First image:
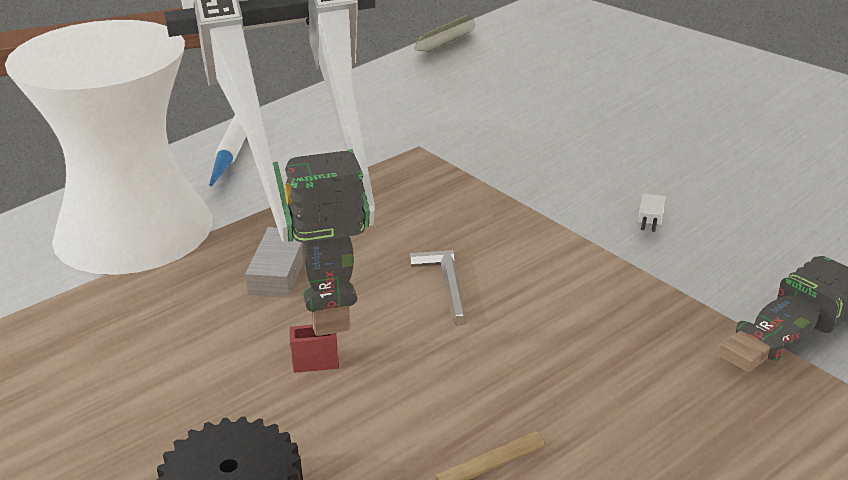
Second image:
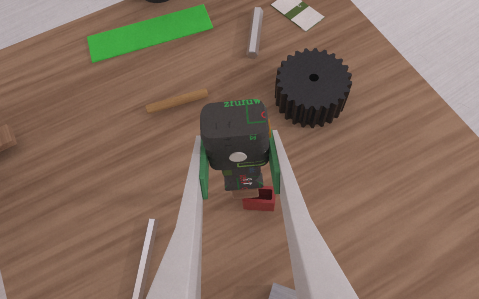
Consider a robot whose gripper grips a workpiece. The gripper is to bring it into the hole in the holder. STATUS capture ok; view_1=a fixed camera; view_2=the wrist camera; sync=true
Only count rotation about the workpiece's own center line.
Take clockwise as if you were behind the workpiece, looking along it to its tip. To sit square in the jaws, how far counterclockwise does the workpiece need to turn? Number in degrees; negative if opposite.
0

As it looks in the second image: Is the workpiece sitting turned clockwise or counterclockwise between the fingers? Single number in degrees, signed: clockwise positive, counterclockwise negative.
0
